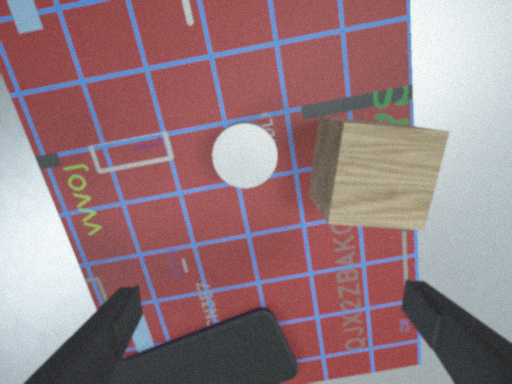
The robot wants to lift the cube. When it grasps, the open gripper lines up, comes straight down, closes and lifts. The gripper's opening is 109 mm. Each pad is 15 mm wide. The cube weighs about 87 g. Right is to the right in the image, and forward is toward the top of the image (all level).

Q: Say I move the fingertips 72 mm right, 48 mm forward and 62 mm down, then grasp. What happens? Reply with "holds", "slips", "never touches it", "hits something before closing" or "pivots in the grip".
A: holds
